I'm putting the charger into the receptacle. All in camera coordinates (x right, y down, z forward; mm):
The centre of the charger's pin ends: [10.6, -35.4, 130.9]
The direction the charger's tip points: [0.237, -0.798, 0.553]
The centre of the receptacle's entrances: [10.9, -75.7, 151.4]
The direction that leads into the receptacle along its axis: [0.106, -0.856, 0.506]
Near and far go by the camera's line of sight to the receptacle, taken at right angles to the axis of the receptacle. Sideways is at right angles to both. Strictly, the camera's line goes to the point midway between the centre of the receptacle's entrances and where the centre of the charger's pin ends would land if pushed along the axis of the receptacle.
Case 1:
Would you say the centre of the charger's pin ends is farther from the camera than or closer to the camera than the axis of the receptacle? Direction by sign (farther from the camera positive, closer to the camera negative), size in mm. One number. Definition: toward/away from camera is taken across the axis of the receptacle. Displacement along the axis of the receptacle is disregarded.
2.8

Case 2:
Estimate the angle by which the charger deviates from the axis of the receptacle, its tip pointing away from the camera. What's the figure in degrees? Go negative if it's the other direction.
4

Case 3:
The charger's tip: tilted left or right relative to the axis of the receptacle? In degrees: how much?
right, 8 degrees

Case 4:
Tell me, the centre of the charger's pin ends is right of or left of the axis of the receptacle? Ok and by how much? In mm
right, 4.6 mm
